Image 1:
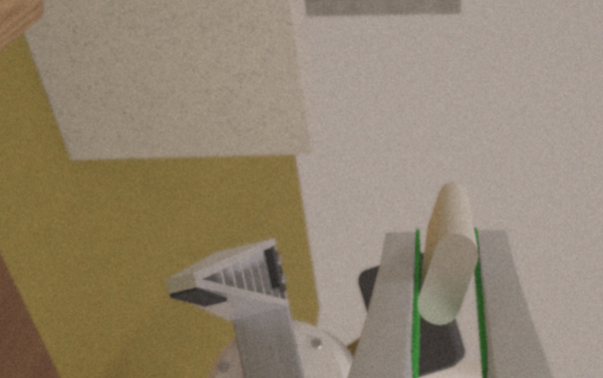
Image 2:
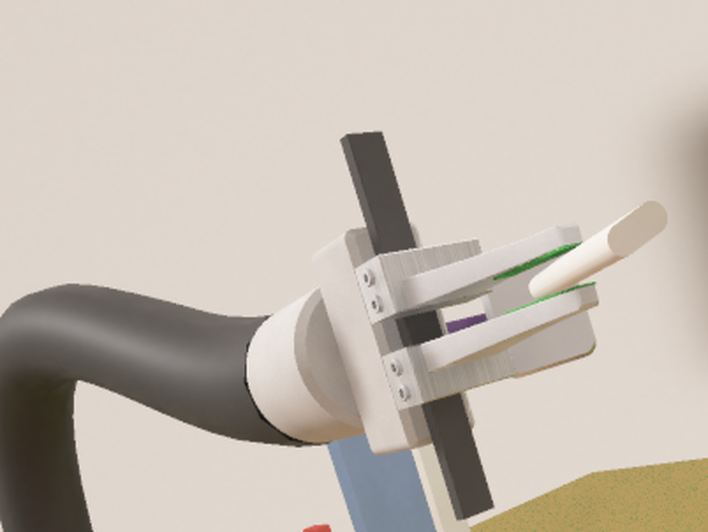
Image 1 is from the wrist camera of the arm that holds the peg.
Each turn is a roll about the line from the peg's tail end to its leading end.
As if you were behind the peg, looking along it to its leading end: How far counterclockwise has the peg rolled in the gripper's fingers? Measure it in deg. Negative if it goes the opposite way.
-20.1
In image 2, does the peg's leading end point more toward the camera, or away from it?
Toward
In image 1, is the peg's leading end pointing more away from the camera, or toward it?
Away
